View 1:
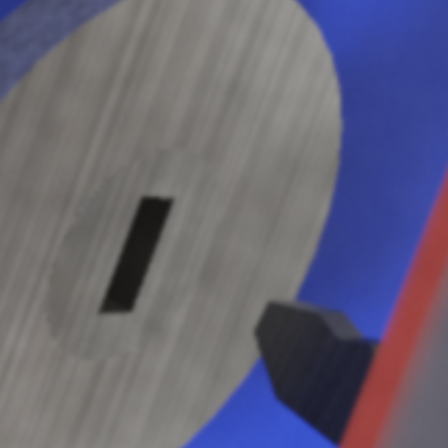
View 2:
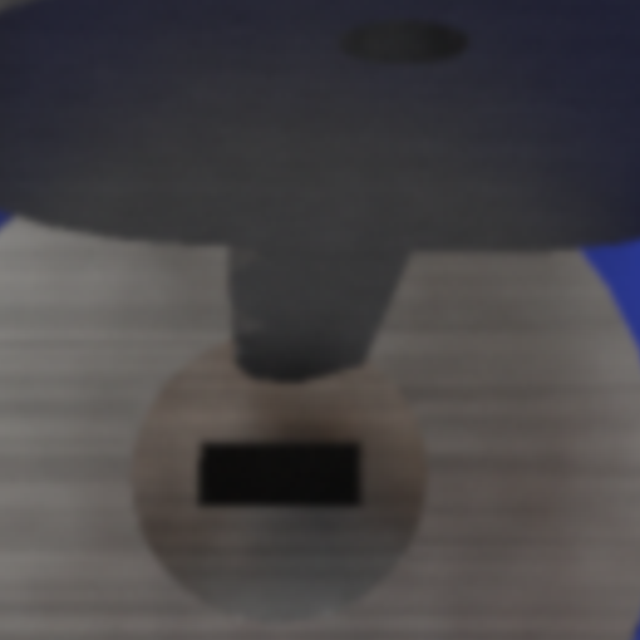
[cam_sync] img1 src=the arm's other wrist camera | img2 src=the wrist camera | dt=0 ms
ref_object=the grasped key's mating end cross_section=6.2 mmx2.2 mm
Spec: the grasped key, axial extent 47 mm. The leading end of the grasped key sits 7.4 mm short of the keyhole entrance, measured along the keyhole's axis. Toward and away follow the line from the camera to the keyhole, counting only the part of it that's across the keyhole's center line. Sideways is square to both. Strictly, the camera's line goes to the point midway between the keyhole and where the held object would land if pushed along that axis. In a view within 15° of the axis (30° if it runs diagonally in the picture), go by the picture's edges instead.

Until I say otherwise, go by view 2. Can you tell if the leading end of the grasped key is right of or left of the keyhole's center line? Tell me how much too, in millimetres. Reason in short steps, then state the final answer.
Tip at (278, 355), keyhole at (279, 474)
Gap along the axis ≈ 7.4 mm
Pushed straight in, it lands at (282, 402)
Its miss has a component of 2.0 px right
Scale that way ≈ 24.26 px/mm
Offset = 2.0 / 24.26 = 0.1 mm
Answer: Right, 0.1 mm
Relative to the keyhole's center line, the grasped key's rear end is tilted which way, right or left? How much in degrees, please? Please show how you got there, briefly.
Tip at (278, 355)
30 mm back along its center line: (360, 117)
If it were straight, that would be at (259, 112)
The difference has a component of 100.7 px right
At about 30.63 px/mm, that's 100.7 / 30.63 = 3.3 mm
Its rear end leans asin(3.3 / 30) = 6° that way, so its tip points left
Answer: Right, 6 deg
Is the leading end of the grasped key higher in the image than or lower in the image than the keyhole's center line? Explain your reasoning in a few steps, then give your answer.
Tip at (278, 355), keyhole at (279, 474)
Gap along the axis ≈ 7.4 mm
Pushed straight in, it lands at (282, 402)
Its miss has a component of 72.3 px up in the image
Scale that way ≈ 23.8 px/mm
Offset = 72.3 / 23.8 = 3.0 mm
Answer: Higher
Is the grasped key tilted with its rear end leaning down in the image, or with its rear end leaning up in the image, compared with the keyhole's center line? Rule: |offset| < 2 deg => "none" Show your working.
Tip at (278, 355)
30 mm back along its center line: (360, 117)
If it were straight, that would be at (259, 112)
The difference has a component of 3.0 px down in the image
At about 29.09 px/mm, that's 3.0 / 29.09 = 0.1 mm
Its rear end leans asin(0.1 / 30) = 0° that way
Answer: none
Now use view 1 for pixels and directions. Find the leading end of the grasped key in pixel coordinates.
(273, 315)
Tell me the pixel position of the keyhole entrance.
(136, 255)
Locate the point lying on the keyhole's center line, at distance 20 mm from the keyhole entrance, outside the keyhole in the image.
(427, 429)
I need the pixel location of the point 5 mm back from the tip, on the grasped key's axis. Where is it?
(341, 367)
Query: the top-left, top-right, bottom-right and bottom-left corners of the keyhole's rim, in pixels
(140, 196), (175, 196), (131, 312), (96, 314)
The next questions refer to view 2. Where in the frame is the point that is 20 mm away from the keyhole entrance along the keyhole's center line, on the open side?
(268, 344)
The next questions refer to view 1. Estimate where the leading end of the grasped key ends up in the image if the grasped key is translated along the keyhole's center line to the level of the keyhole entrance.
(173, 256)
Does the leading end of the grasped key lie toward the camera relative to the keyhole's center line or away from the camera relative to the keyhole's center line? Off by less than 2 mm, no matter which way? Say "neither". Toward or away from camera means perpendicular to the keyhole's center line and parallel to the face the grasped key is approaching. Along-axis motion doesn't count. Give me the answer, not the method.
Away
